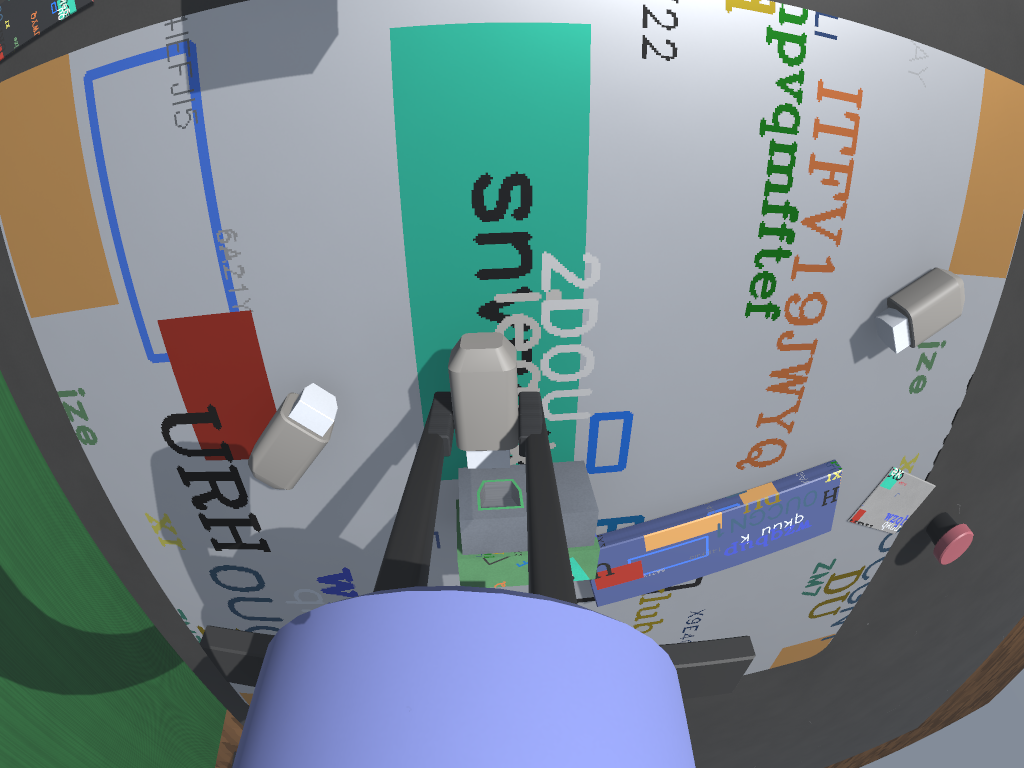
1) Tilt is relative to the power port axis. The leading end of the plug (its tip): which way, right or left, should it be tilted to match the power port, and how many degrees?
Left, 2°
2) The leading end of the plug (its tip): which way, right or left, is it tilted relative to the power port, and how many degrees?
Right, 2°
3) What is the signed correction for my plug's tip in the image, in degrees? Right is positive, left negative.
-2°
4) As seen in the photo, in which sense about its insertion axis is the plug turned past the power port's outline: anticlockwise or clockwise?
clockwise
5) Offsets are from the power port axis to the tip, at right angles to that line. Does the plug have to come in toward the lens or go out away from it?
out
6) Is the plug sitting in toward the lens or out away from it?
in
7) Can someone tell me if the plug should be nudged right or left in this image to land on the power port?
It should be nudged right.
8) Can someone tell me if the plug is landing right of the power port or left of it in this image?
It's landing left of it.
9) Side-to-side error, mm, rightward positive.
-3.2 mm
